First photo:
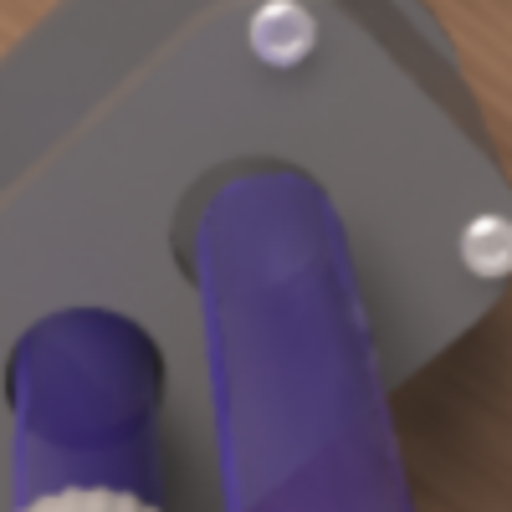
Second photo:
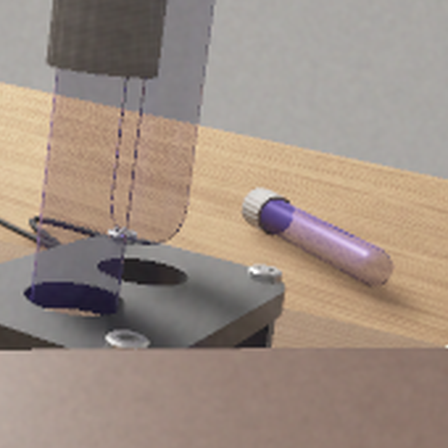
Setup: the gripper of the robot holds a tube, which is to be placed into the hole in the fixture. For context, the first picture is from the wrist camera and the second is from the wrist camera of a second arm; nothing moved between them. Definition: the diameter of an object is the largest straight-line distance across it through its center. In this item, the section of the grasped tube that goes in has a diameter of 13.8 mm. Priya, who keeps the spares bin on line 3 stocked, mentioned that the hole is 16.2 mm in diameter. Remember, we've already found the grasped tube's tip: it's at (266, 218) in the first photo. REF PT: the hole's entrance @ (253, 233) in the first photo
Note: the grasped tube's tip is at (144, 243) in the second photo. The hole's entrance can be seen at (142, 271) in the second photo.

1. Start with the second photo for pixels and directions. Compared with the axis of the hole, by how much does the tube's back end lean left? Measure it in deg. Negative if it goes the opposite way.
0.0
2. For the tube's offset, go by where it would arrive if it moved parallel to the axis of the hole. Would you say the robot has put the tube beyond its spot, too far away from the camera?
Yes
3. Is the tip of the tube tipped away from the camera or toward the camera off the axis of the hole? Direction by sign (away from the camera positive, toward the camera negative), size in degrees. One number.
0.0
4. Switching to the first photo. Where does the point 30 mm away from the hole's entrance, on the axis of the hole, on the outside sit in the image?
(277, 377)
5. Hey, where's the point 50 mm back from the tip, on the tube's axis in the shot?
(313, 483)
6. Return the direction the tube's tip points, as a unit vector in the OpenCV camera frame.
[-0.04, -0.49, 0.87]
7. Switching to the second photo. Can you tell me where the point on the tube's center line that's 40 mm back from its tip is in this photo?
(171, 22)
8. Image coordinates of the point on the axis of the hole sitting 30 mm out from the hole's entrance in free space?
(163, 104)
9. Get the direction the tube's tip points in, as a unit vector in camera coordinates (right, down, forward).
[-0.12, 0.99, 0.12]
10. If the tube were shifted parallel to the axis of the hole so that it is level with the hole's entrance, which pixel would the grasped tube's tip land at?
(141, 265)
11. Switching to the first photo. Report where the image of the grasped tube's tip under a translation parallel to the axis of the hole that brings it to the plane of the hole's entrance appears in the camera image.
(262, 200)
